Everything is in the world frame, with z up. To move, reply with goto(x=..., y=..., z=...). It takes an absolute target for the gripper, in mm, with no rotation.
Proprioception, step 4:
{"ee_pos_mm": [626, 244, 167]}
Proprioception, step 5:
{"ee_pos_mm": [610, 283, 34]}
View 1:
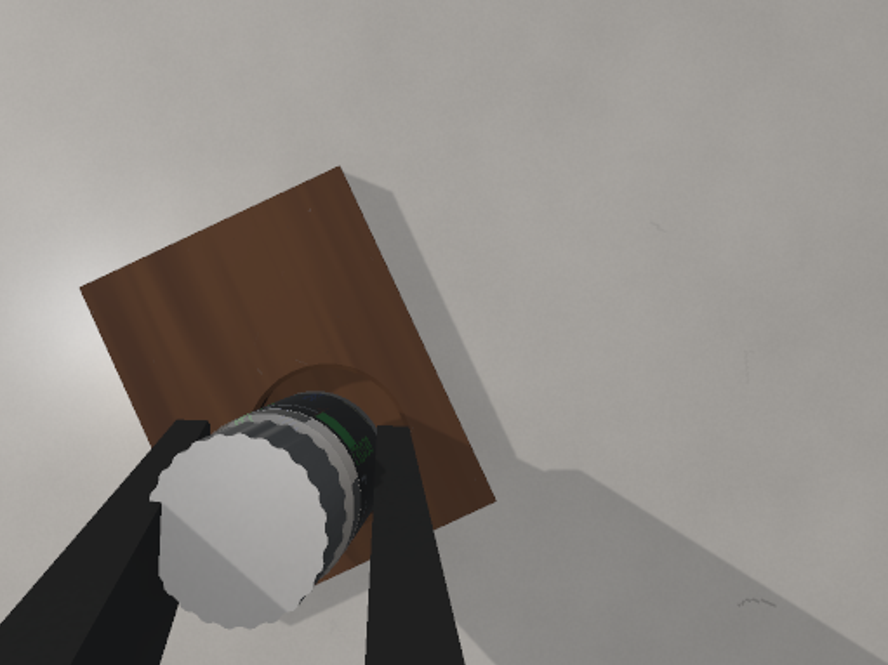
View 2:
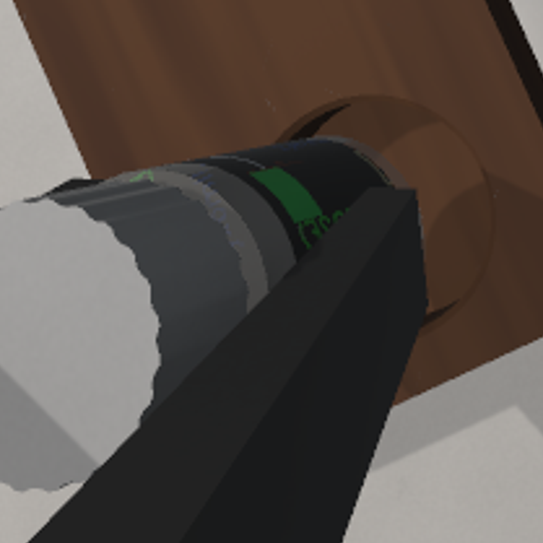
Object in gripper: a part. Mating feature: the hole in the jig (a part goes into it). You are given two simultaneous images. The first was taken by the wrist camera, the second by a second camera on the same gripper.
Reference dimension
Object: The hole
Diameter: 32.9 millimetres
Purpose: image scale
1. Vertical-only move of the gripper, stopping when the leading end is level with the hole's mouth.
goto(x=610, y=283, z=25)

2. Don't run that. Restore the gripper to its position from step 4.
goto(x=626, y=244, z=167)
